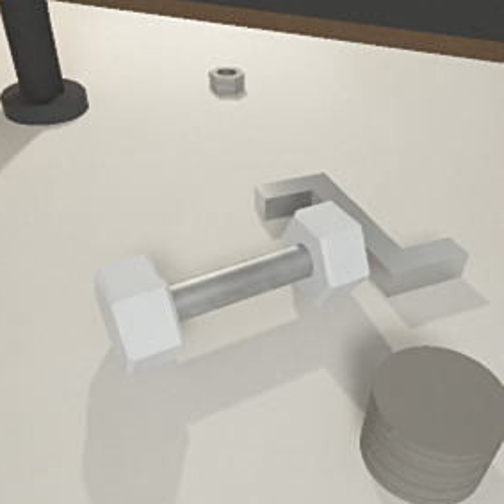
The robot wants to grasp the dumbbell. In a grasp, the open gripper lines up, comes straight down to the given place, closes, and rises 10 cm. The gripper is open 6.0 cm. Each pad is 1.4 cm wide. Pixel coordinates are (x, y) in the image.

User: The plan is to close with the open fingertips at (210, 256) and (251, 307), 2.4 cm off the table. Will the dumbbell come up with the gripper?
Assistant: Yes
